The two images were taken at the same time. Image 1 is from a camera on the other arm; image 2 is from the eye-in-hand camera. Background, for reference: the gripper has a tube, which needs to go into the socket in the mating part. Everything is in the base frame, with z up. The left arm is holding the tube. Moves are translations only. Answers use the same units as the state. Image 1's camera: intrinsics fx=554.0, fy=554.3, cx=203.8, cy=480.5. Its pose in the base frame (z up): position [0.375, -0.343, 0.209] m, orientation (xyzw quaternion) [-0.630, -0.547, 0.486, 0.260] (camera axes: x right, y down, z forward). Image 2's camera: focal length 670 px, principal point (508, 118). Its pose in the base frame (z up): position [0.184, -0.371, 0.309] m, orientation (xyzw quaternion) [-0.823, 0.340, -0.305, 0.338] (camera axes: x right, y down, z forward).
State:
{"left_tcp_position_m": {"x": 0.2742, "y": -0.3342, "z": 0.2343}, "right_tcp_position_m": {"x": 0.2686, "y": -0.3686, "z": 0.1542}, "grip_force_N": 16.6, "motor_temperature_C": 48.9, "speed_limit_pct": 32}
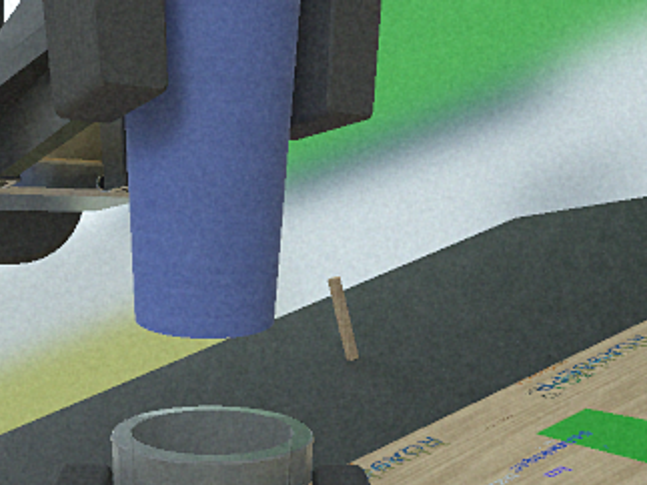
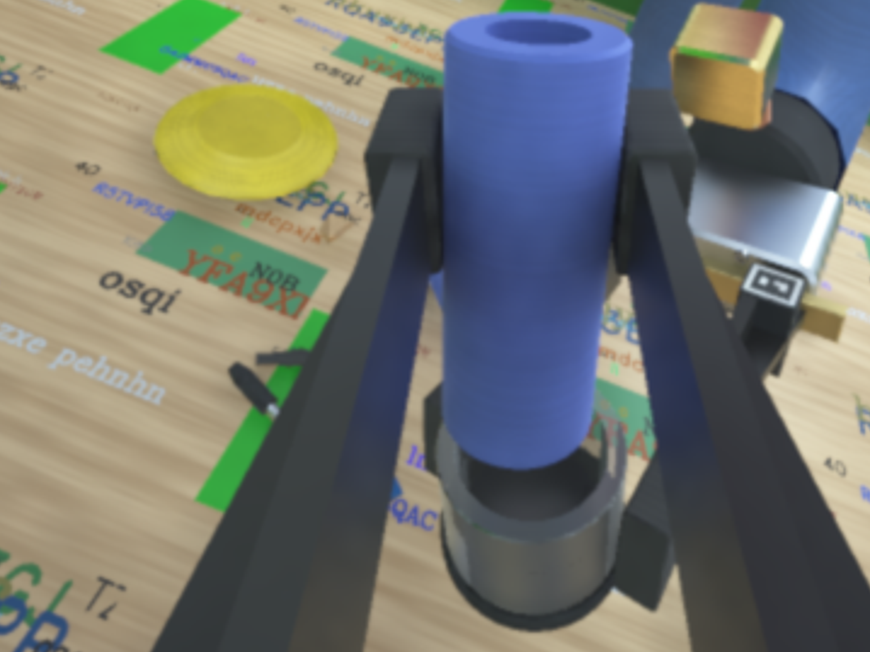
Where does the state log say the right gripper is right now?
{"x": 0.2686, "y": -0.3686, "z": 0.1542}

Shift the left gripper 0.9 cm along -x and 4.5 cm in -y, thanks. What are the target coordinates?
{"x": 0.2652, "y": -0.3792, "z": 0.2343}
